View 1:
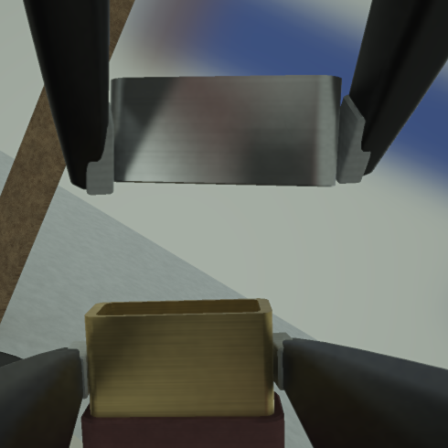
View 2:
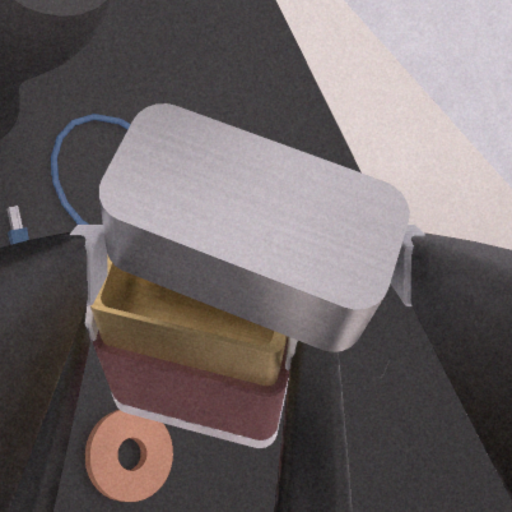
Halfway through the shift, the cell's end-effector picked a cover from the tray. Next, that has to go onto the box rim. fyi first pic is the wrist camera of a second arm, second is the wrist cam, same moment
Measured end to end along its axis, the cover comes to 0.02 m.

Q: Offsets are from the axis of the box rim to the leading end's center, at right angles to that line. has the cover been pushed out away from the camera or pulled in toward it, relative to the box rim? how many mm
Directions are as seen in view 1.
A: pulled in toward the camera, 1 mm
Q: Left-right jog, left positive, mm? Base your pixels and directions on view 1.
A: 10 mm
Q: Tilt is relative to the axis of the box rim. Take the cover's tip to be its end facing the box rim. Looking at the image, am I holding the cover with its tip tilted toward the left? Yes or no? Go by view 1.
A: Yes
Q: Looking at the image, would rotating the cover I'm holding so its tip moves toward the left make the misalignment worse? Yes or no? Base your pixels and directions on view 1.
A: Yes
